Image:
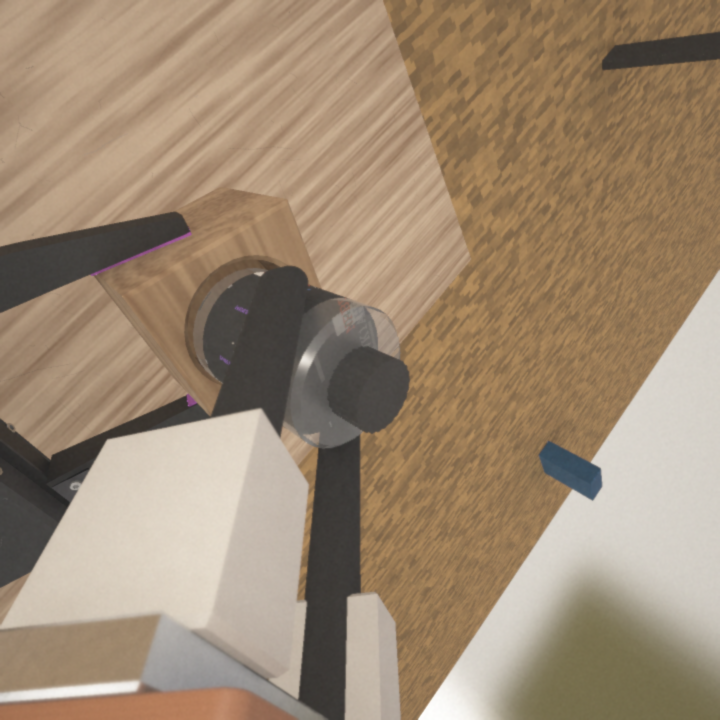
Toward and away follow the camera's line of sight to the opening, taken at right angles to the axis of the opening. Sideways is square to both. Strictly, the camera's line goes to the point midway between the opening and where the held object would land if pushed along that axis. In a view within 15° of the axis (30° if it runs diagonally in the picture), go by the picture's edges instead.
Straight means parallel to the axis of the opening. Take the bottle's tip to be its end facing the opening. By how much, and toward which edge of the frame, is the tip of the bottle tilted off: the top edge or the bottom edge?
3° toward the bottom edge
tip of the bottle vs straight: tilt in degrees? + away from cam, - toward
-4°
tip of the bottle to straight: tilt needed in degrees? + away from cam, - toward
+4°
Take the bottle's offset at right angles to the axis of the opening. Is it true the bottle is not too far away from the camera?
Yes
